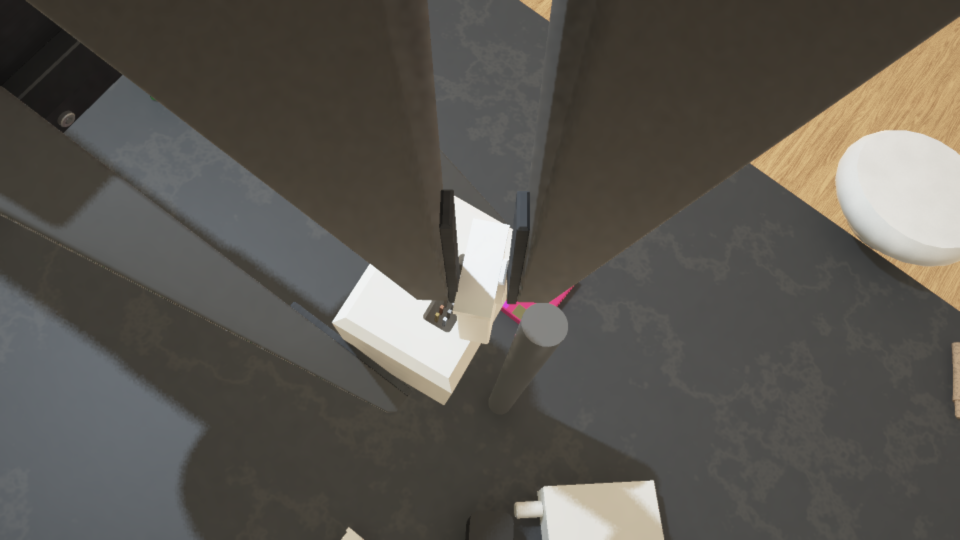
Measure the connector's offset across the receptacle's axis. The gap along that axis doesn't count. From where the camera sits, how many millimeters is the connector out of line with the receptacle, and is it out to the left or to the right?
5 mm, to the right
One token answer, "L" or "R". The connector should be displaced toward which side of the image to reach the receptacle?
L
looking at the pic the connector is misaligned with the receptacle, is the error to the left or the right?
to the right
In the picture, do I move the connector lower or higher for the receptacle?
Move it higher in the picture.
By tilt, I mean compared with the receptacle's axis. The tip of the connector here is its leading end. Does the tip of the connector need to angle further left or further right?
Further left
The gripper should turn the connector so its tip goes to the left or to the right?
So the tip goes to the left.
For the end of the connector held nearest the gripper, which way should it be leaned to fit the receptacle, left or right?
right
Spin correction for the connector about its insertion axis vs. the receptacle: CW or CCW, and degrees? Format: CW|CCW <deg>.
CW 18
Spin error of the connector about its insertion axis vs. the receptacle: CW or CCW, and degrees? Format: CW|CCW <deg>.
CCW 18
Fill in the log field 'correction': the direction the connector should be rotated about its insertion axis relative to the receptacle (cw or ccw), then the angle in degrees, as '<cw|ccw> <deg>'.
cw 18
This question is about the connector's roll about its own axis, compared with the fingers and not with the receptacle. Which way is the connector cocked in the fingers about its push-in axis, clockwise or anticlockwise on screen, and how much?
clockwise, 10°
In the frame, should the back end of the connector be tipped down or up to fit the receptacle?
down
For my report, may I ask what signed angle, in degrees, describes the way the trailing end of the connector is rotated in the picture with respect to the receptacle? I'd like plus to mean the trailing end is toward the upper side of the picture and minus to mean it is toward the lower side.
+5°
